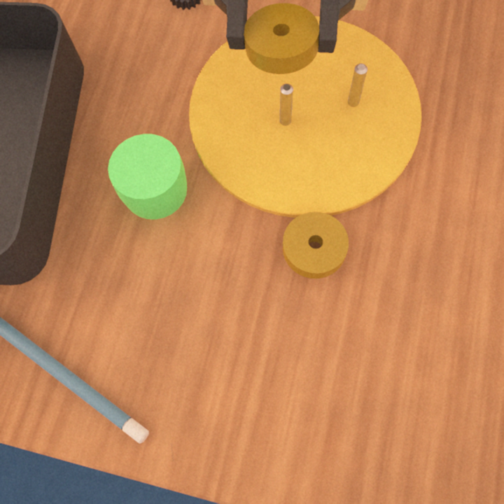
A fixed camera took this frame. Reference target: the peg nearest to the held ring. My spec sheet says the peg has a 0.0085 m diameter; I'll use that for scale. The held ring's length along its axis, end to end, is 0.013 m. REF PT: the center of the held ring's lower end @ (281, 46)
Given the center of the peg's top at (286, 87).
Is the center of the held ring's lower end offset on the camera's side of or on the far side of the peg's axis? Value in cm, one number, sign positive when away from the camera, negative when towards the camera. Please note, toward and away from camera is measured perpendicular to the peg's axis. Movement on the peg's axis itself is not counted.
0.0
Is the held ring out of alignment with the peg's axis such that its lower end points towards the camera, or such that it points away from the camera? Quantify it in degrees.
towards, 6.4°
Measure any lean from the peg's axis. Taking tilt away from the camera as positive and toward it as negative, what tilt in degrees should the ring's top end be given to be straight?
-6.4°
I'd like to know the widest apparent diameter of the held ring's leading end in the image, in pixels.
73 px
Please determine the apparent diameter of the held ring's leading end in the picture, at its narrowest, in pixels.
54 px
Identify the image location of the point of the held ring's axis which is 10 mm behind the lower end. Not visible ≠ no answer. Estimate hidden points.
(281, 33)
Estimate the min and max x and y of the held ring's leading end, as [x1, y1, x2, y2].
[246, 20, 318, 74]
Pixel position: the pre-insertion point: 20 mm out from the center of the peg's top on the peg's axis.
(287, 67)
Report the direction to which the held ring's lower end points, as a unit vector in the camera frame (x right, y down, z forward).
[0.07, 0.43, 0.90]
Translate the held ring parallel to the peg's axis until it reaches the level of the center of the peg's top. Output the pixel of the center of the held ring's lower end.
(281, 86)
